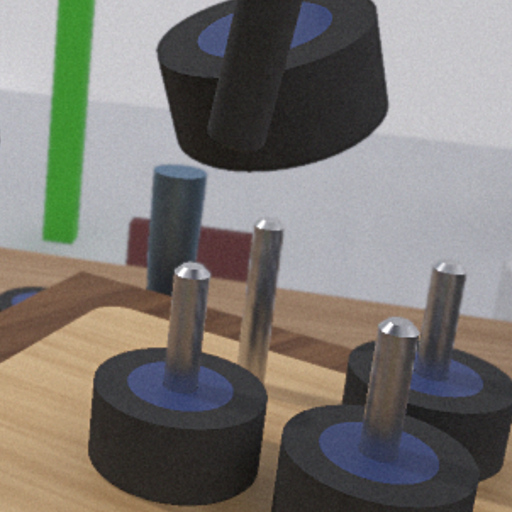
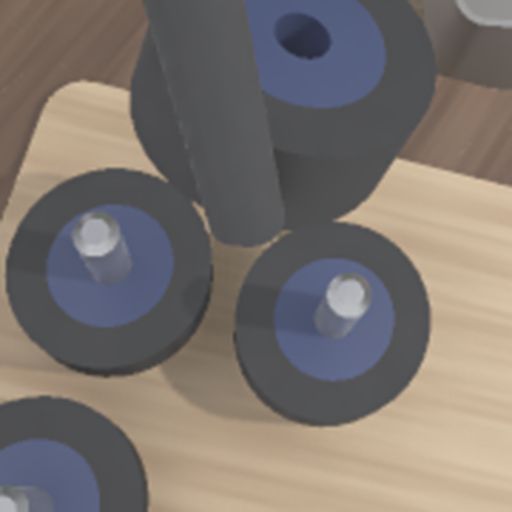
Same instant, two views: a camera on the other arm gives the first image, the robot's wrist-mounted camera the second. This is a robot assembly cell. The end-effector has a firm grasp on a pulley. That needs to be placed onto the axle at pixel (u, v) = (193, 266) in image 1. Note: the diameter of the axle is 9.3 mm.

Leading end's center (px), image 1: [280, 120]
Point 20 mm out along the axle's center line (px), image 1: [201, 191]
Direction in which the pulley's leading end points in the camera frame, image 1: [0.24, 0.86, 0.46]
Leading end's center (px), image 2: [264, 115]
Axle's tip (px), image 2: [350, 293]
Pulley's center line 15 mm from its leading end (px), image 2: [289, 62]
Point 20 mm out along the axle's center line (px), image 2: [362, 275]
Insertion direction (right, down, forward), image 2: [-0.17, 0.38, 0.91]
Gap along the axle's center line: 45.6 mm
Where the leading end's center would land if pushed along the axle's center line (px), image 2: [256, 184]
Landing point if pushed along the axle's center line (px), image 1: [256, 311]
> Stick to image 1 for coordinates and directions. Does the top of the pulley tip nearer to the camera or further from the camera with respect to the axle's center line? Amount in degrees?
Nearer, 15.9°
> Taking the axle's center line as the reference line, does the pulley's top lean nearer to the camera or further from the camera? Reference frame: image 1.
Nearer
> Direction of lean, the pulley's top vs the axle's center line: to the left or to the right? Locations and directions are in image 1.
Left
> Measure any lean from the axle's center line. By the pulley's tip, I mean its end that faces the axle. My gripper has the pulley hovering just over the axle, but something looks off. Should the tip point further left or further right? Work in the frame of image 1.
Further left.
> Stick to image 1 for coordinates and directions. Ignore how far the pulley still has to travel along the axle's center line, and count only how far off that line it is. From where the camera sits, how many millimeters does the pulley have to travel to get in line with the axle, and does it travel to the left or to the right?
16.5 mm, to the left
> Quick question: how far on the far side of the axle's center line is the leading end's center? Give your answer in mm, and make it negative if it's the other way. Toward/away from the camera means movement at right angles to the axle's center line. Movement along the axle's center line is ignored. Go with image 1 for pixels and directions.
-25.5
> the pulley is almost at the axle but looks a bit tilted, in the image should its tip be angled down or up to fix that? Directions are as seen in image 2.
its tip should be angled up.
